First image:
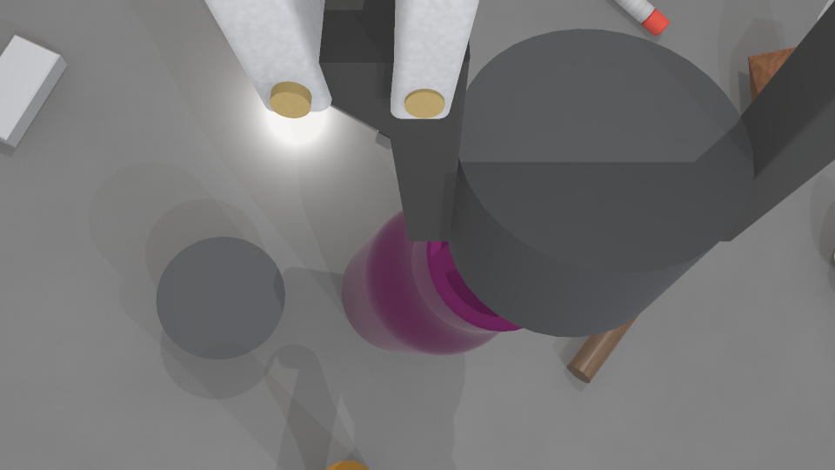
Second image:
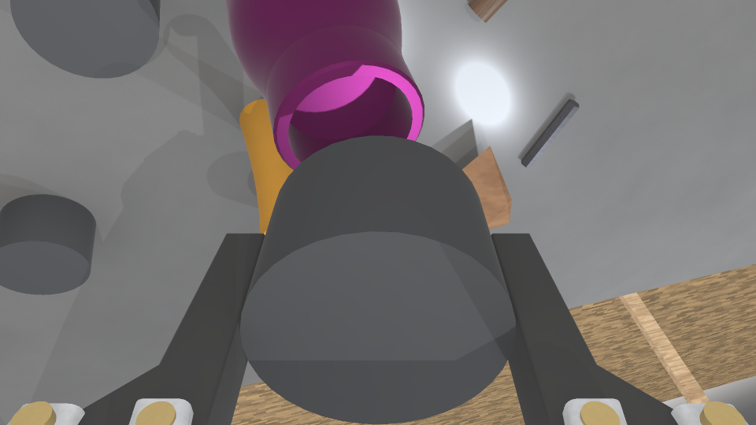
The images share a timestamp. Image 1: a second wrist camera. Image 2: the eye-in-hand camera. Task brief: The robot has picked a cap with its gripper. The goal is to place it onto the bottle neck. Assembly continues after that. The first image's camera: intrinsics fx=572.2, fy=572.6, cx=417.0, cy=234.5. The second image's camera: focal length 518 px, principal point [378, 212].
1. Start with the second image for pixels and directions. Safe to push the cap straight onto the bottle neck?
No. Tilt the cap's tail end 10° right and 19° away from the camera, pivoting on its leading end. Shift the cap 1.6 mm right. Then push it straight on.
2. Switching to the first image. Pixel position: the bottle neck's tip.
[501, 254]
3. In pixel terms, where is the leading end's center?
[557, 229]
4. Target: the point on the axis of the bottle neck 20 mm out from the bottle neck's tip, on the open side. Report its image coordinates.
[536, 240]
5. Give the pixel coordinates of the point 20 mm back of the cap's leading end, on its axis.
[584, 175]
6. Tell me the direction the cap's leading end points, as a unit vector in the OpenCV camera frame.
[0.00, 0.44, 0.90]
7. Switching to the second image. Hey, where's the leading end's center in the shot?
[377, 230]
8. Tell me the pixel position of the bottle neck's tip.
[351, 130]
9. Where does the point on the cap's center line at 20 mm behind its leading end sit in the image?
[377, 296]
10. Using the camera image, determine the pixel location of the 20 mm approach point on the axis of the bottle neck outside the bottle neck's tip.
[371, 186]
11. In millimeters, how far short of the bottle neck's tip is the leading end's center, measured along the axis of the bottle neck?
32.7 mm
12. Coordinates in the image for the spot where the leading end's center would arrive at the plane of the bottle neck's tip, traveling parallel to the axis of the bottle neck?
[345, 130]
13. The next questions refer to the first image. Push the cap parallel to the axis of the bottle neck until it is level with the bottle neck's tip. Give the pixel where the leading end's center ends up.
[494, 253]
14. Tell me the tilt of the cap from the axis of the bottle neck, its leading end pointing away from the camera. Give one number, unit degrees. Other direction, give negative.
8
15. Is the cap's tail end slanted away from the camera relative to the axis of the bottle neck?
no
